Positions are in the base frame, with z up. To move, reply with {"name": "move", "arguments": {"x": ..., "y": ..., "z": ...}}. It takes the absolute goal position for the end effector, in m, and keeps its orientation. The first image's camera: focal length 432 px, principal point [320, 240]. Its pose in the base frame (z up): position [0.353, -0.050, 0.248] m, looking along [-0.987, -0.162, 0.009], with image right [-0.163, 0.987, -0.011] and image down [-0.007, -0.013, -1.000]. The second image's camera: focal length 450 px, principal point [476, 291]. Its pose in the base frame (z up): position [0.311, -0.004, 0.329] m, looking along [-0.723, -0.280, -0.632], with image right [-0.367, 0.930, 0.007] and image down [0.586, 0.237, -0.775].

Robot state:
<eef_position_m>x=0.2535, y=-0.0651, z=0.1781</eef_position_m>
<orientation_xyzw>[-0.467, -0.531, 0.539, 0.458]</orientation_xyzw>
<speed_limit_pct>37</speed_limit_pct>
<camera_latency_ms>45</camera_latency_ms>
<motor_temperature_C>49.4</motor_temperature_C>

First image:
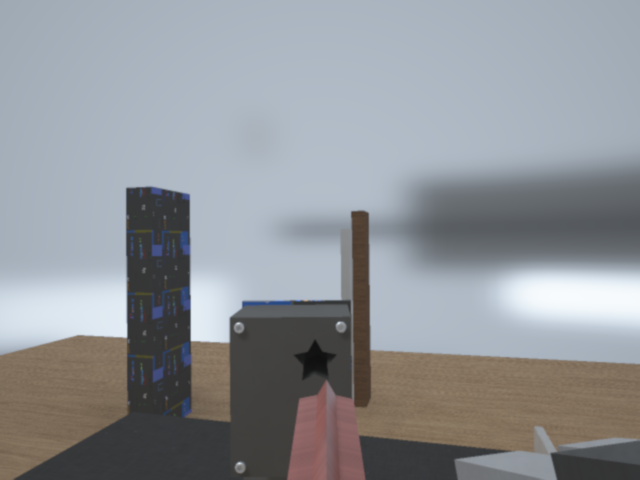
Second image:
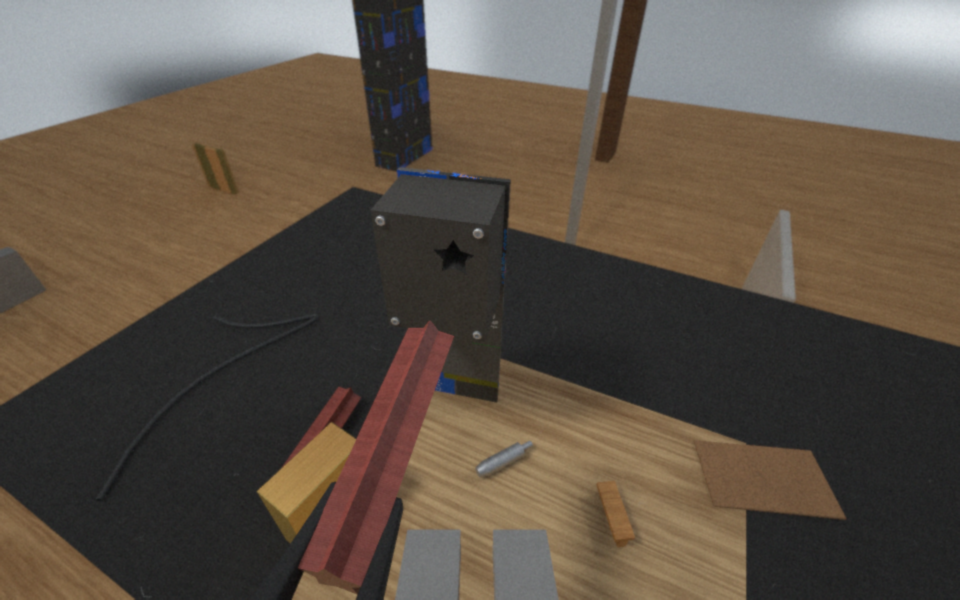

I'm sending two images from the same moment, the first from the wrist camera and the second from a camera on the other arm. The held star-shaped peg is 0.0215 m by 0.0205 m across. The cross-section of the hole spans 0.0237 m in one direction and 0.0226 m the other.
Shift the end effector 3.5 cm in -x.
{"name": "move", "arguments": {"x": 0.2185, "y": -0.0651, "z": 0.1781}}
